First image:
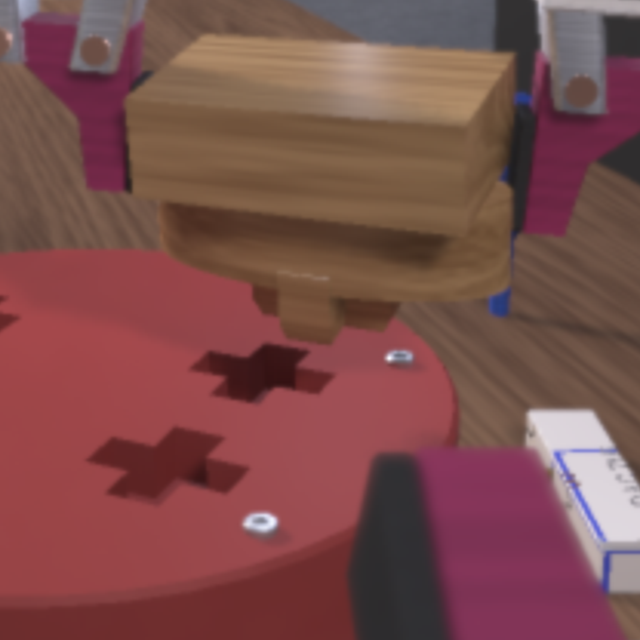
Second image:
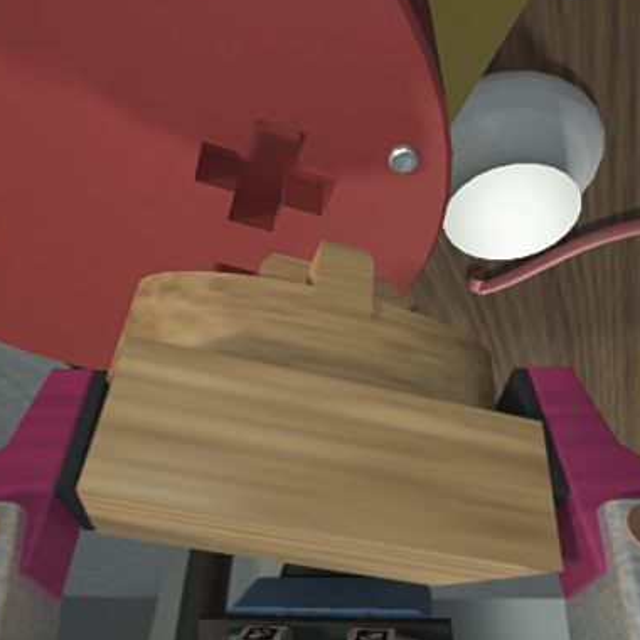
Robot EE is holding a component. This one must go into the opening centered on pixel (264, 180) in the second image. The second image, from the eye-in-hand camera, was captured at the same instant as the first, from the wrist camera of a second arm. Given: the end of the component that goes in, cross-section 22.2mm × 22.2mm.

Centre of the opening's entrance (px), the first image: (261, 372)
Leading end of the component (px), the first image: (329, 313)
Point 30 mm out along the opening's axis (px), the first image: (260, 199)
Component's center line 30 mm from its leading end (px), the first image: (323, 134)
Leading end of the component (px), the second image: (326, 278)
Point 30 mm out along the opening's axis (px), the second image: (236, 327)
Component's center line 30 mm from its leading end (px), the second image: (306, 470)
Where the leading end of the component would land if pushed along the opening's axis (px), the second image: (330, 217)
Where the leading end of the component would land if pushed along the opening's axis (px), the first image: (328, 396)
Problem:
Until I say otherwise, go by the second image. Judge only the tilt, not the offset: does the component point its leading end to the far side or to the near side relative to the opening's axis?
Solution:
Near side
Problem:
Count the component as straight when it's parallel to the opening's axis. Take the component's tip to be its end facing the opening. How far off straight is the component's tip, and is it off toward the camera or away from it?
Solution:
6°, toward the camera
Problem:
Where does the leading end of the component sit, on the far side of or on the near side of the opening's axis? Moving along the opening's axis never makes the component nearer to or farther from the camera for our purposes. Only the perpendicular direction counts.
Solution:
Far side
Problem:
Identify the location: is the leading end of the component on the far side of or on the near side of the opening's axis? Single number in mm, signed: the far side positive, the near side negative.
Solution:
6.5
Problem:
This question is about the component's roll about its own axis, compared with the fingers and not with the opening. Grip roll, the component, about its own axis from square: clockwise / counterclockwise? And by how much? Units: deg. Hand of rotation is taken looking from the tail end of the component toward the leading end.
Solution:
Clockwise, 15°
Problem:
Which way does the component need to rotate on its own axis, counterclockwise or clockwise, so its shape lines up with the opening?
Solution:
Clockwise
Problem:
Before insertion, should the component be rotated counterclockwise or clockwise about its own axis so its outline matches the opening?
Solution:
Clockwise
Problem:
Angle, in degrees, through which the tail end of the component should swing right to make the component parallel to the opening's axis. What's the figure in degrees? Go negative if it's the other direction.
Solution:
1
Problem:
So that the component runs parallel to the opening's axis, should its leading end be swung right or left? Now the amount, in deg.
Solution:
Left, 1°
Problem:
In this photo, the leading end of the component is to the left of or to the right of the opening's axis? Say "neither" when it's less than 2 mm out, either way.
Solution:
Right
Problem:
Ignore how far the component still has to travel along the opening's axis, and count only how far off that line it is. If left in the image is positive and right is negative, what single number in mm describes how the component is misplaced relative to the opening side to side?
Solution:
-12.1 mm
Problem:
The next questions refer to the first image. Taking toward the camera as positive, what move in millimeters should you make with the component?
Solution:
-8.6 mm
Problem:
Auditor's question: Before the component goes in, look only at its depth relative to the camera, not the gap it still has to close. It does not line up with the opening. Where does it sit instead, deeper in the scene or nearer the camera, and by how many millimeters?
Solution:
Nearer the camera, 8.6 mm
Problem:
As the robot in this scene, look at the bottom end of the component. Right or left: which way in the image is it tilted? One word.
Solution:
right
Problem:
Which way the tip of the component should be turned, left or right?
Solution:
It should be turned to the left.
